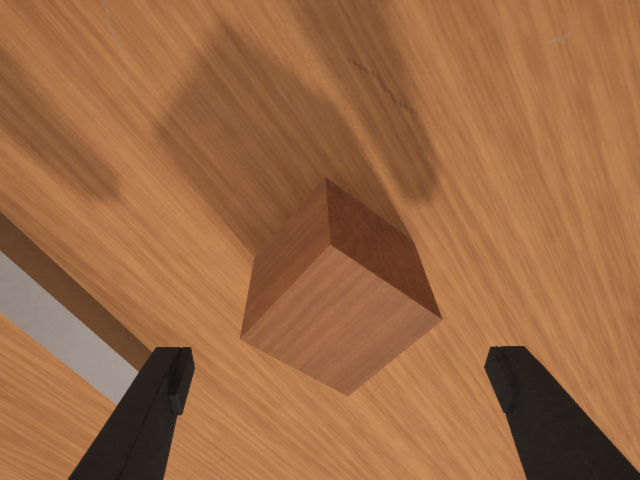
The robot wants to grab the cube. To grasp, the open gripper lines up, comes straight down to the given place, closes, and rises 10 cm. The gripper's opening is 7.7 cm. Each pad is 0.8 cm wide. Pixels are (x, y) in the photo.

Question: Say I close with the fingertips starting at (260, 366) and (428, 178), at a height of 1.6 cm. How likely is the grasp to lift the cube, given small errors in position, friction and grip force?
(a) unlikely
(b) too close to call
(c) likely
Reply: c
